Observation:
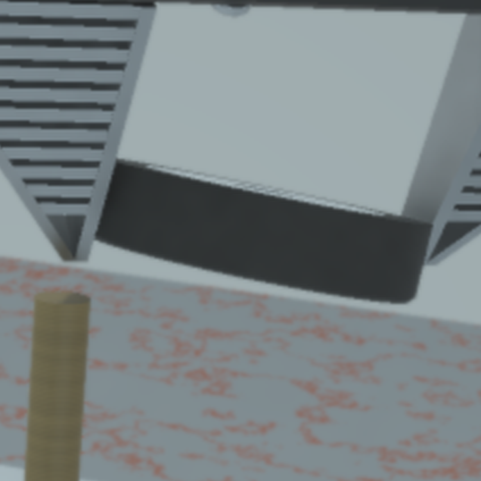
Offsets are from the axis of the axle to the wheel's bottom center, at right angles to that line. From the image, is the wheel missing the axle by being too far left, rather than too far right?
No
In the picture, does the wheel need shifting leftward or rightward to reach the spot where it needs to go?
It needs shifting leftward.
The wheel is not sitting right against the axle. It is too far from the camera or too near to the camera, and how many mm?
Too far from the camera, by 7 mm.
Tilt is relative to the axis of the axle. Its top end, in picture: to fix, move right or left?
left
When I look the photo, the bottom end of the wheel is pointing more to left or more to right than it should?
left
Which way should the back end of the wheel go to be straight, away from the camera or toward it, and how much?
Toward the camera, 8 degrees.
